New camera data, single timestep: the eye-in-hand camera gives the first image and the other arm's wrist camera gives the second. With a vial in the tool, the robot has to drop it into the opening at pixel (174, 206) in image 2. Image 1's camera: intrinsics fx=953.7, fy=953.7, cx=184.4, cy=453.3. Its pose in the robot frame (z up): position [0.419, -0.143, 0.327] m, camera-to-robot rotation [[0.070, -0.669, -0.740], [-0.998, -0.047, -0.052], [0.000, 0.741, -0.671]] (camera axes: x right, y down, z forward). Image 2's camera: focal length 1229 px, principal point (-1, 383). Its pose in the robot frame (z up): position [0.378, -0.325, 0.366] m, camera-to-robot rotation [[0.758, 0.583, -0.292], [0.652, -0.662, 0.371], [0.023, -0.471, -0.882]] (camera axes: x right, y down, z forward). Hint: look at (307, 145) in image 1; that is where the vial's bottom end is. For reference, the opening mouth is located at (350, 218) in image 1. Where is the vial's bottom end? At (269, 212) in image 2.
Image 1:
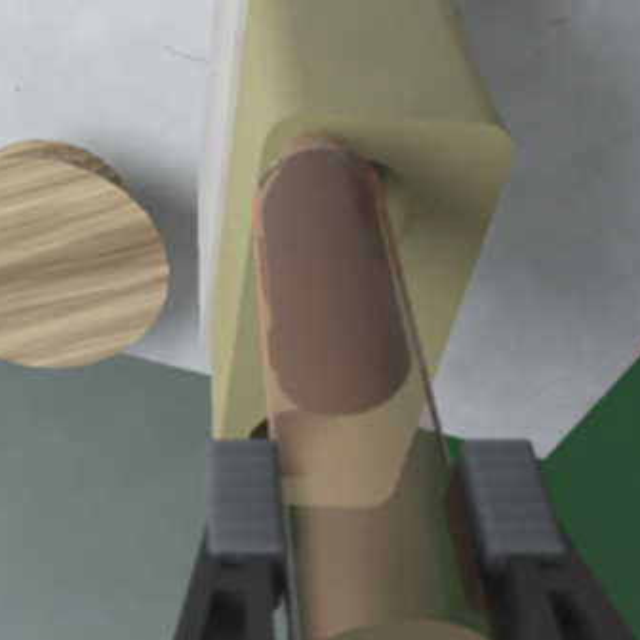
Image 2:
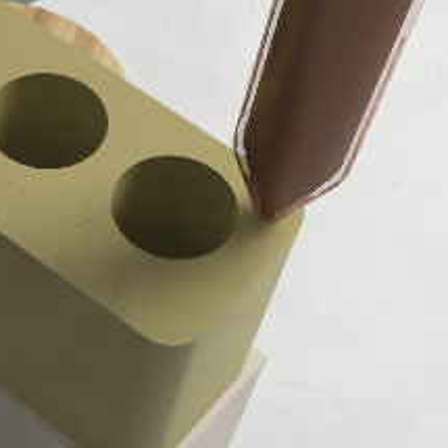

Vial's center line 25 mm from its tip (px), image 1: (319, 221)
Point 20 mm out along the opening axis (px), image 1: (363, 279)
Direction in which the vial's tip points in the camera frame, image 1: [0.00, -0.74, 0.67]
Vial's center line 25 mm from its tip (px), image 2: (298, 133)
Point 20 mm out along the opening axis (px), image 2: (189, 143)
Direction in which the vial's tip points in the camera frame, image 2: [-0.02, 0.47, 0.88]
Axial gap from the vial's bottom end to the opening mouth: 0.1 mm
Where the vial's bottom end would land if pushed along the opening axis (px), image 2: (269, 213)
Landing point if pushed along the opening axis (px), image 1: (306, 144)

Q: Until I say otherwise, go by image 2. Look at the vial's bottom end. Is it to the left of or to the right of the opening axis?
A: Right

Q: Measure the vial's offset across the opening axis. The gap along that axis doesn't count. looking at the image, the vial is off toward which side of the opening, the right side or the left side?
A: the right side

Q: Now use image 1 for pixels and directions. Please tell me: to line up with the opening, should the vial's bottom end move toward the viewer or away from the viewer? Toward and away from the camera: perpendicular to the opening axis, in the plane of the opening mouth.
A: Away

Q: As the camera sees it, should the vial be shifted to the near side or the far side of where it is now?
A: the far side
